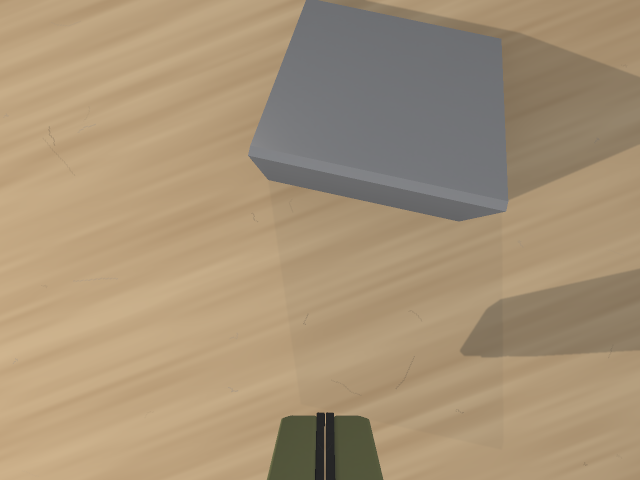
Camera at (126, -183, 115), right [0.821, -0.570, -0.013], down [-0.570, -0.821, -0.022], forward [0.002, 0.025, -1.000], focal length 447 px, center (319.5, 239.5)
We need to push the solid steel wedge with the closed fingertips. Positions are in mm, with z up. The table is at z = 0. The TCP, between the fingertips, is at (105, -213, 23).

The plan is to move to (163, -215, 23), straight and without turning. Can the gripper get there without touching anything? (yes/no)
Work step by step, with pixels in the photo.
Path of the gripper's tip: (325, 432) to (565, 275)
Height above the table: 23 mm to 23 mm
Nothing is in the way.
Answer: yes

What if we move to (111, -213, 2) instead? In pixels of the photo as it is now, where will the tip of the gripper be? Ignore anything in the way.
(344, 384)
